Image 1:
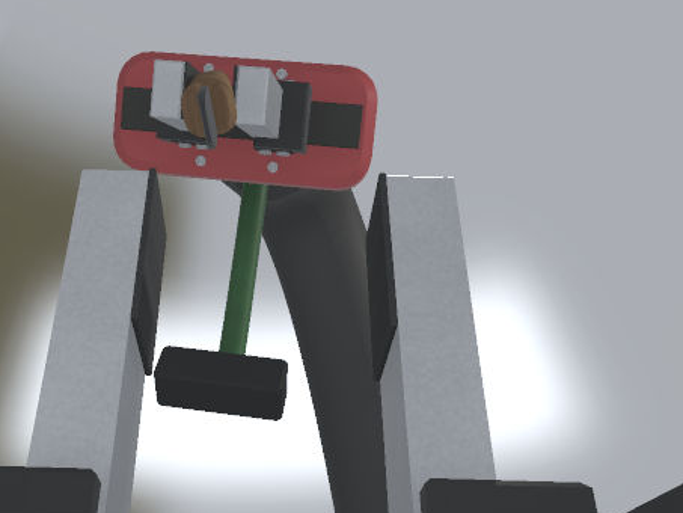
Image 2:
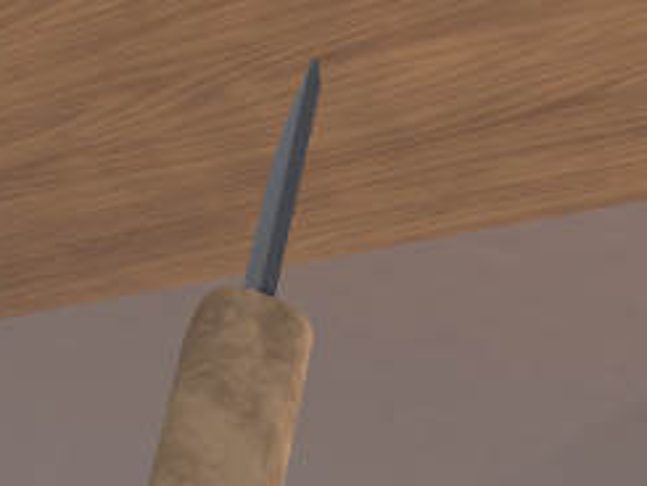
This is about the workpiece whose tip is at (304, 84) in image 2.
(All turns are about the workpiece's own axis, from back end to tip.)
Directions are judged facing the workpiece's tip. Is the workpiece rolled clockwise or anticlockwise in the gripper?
Anticlockwise

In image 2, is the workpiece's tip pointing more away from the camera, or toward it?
Away
